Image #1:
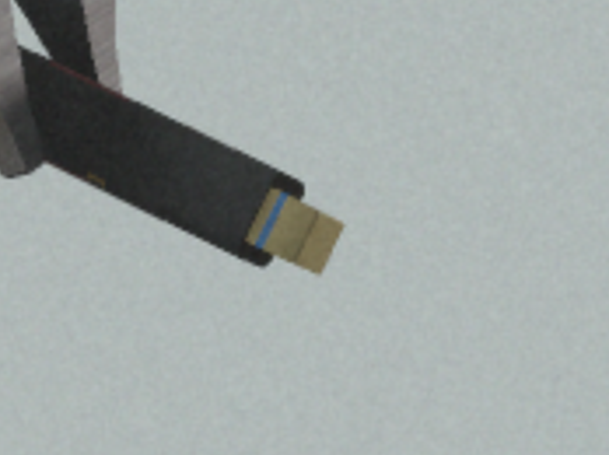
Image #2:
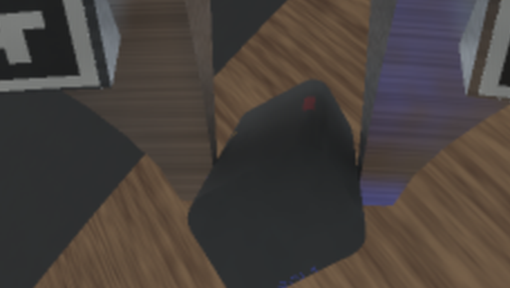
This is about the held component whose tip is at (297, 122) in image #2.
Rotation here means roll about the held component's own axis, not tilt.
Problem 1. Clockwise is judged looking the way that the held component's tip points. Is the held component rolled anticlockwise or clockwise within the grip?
Anticlockwise
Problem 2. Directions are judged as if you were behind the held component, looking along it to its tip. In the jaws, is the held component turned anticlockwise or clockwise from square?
Anticlockwise
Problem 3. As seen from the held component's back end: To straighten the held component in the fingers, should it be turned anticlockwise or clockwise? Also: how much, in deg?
30° clockwise
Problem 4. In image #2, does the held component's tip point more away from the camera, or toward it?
Away
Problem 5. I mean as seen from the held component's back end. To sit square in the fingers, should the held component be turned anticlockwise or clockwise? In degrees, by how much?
30° clockwise
